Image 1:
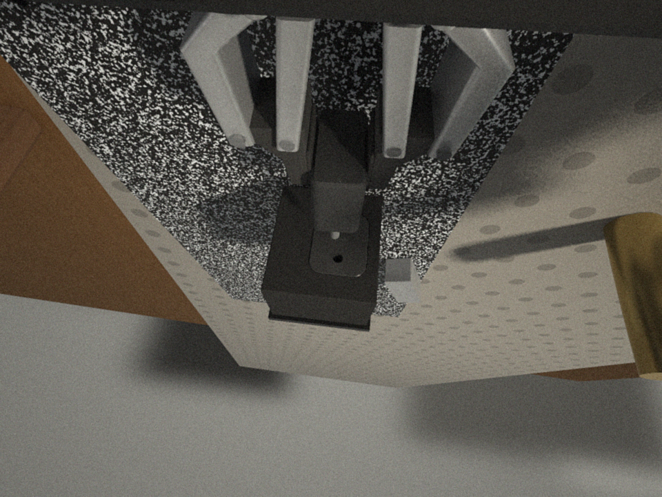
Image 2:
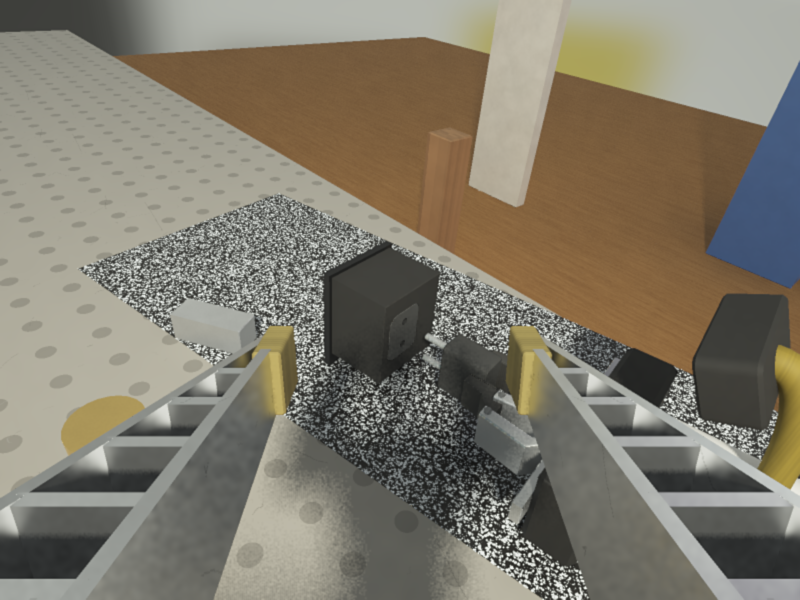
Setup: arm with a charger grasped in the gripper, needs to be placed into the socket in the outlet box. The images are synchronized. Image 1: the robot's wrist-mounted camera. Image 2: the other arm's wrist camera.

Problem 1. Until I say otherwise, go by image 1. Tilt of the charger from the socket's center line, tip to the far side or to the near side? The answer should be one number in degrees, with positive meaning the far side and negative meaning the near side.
-1
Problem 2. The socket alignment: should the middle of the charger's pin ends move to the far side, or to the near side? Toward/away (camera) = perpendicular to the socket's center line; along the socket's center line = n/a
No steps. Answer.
Near side
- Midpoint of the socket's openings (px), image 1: (340, 242)
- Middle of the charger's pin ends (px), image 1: (335, 218)
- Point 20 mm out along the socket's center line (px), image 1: (341, 223)
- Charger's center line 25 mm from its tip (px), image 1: (337, 187)
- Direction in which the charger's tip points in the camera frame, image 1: [-0.03, 0.46, 0.89]
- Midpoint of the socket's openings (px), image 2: (403, 332)
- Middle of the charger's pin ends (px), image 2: (425, 346)
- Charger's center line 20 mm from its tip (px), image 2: (449, 361)
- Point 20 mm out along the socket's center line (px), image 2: (427, 346)
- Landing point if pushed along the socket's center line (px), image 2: (406, 335)
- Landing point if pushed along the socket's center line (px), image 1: (334, 234)
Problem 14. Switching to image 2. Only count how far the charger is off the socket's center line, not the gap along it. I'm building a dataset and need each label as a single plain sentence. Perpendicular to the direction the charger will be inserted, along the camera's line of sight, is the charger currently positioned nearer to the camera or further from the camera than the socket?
It is positioned further from the camera.
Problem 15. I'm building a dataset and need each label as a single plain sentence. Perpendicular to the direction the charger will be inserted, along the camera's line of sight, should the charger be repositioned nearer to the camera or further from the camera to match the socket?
It should be repositioned nearer to the camera.
